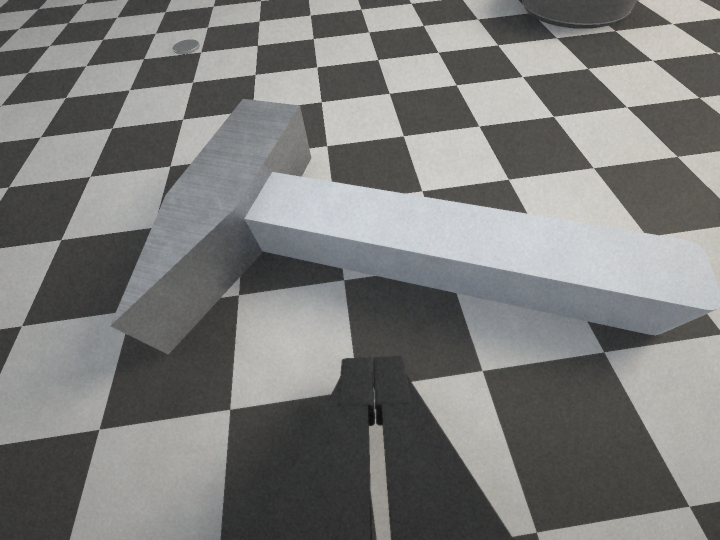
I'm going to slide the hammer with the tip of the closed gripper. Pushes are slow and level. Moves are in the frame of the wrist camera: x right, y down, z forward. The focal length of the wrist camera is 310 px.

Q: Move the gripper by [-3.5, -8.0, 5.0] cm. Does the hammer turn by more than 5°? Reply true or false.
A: true

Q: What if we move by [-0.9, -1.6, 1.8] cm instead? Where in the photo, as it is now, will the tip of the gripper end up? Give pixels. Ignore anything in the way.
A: [349, 312]

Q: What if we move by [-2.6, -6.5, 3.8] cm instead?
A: [314, 202]
